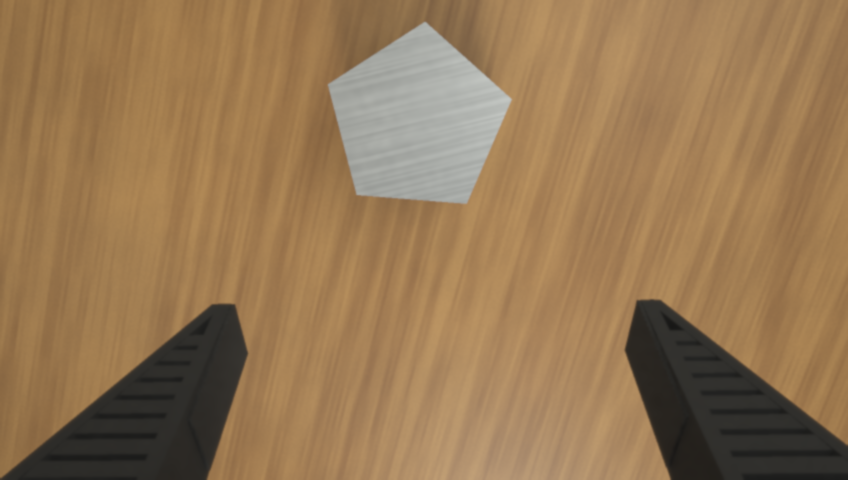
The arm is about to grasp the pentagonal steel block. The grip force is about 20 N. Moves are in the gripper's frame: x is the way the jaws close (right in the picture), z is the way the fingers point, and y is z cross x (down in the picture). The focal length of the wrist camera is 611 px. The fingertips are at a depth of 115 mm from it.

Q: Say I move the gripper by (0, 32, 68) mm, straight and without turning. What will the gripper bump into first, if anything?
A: Nothing

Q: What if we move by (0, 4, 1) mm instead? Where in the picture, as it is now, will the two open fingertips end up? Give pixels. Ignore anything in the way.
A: (247, 340) and (625, 337)

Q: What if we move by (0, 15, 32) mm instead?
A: (286, 281) and (584, 278)

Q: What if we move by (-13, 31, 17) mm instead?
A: (232, 370) and (535, 367)

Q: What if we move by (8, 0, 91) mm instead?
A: (340, 121) and (577, 118)

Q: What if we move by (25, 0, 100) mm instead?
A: (397, 108) and (626, 105)

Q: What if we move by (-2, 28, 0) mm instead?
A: (260, 423) and (599, 421)

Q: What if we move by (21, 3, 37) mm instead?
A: (371, 226) and (676, 222)
